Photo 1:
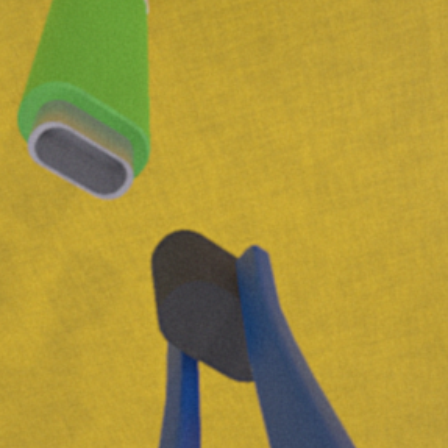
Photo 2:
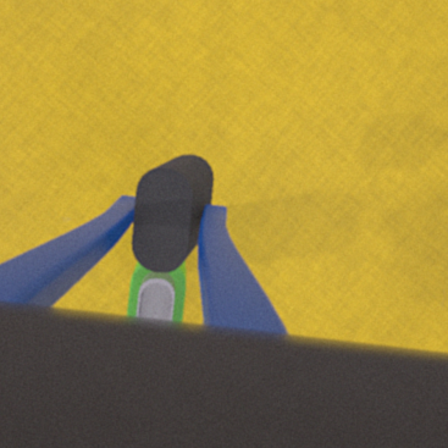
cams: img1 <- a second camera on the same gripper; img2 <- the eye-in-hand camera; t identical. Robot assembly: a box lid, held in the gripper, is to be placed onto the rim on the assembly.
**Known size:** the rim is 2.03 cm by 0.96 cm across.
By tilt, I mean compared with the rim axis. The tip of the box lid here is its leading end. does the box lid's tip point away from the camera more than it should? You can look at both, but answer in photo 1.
yes
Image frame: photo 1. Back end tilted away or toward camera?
toward
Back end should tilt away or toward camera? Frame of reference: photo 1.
away
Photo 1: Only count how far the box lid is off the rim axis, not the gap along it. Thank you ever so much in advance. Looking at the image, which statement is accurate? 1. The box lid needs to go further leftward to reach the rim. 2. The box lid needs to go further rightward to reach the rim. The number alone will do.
1
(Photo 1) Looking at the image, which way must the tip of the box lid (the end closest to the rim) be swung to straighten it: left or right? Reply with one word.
right
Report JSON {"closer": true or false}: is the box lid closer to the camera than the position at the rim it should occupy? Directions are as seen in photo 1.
{"closer": false}
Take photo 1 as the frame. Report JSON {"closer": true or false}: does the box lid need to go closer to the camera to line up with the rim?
{"closer": true}
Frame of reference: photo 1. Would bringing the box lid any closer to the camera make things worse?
No
